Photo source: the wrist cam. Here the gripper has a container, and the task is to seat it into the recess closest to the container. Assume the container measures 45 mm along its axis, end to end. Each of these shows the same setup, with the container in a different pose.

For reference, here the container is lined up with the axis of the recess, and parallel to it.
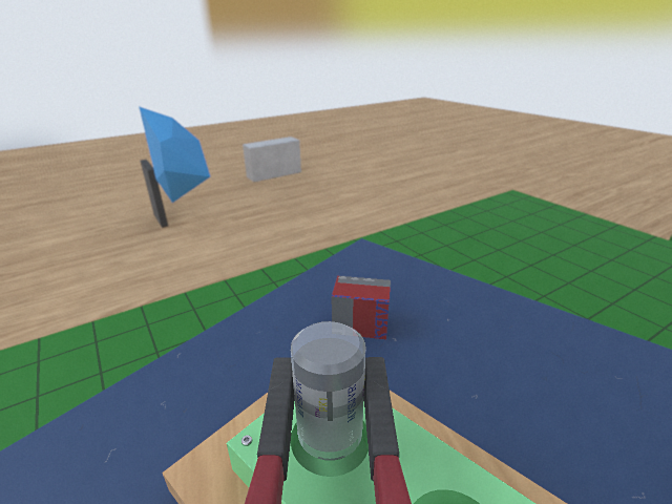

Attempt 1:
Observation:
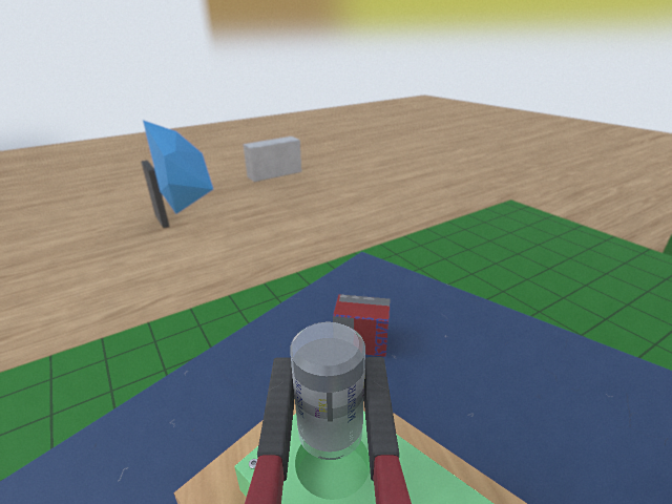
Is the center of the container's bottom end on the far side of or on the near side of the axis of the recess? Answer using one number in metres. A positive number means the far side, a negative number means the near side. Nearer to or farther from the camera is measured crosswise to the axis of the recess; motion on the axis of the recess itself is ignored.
-0.0004
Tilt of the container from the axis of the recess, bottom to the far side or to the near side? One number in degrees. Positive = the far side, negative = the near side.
0
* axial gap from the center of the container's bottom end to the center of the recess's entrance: 0.0180 m

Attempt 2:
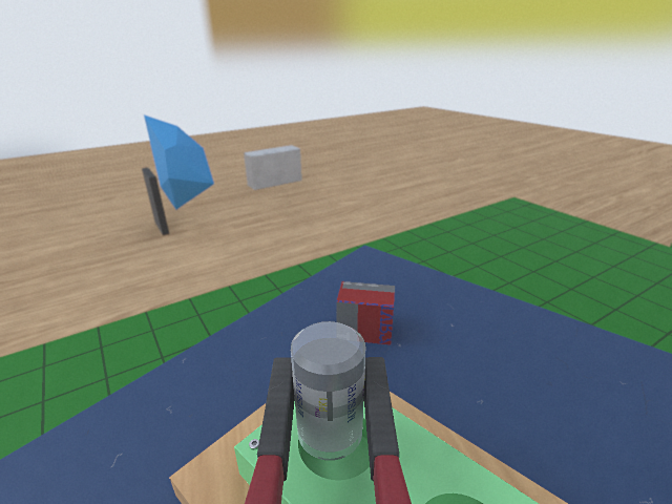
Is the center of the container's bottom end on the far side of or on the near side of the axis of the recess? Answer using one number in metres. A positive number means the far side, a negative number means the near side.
0.0004
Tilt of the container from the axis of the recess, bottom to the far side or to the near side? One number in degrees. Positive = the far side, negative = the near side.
1
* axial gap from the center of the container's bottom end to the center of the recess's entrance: 0.0041 m
